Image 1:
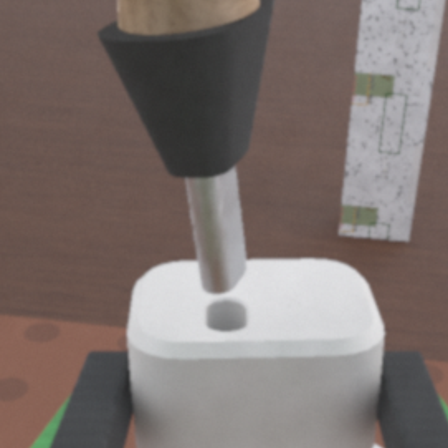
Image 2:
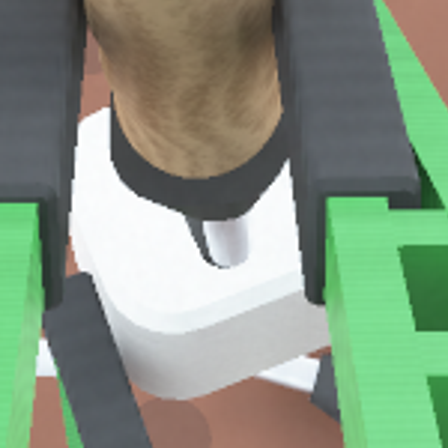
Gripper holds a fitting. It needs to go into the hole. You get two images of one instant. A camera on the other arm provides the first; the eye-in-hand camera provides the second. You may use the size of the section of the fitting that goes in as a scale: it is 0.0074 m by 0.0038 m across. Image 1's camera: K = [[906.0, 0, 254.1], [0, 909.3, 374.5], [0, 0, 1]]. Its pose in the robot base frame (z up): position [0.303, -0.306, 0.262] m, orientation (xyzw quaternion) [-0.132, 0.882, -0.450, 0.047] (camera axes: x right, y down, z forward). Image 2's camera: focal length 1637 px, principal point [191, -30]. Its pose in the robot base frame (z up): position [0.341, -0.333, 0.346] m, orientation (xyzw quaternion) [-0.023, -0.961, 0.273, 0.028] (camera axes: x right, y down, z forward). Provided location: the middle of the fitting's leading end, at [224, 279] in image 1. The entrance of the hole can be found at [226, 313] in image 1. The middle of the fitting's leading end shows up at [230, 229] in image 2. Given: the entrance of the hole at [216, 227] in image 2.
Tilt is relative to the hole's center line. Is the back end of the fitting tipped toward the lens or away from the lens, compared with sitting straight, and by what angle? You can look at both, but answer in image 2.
Toward the lens, 5°
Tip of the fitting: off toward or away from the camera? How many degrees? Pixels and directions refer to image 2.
Away, 5°
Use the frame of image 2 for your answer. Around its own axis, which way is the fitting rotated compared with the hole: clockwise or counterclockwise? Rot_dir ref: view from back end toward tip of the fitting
clockwise
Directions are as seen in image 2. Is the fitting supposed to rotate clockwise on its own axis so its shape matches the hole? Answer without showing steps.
no
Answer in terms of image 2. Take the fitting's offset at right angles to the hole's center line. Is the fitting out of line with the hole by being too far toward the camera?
Yes
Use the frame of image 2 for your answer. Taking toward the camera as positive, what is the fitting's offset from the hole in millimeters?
4 mm
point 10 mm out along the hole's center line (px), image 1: [225, 234]
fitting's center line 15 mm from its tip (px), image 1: [207, 148]
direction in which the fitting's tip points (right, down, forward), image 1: [0.10, 0.83, 0.55]
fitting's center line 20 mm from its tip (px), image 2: [209, 130]
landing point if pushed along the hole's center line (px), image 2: [230, 261]
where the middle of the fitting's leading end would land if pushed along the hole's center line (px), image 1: [225, 328]
